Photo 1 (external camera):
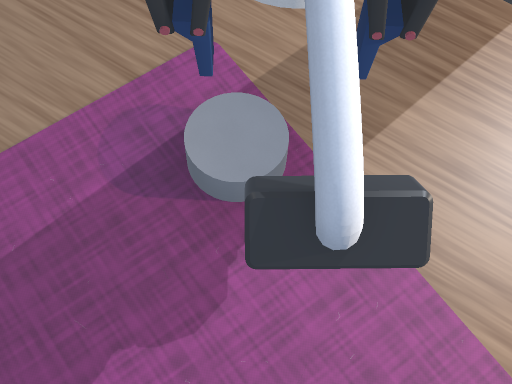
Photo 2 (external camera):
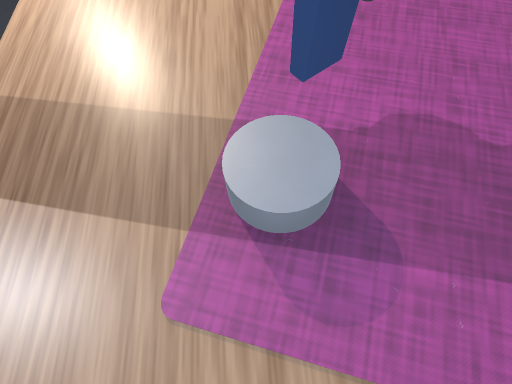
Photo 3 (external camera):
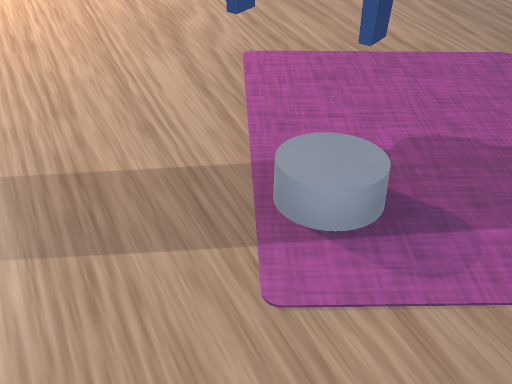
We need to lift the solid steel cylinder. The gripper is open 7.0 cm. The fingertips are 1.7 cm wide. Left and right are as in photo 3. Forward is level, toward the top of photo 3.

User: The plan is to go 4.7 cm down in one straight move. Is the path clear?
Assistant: Yes.
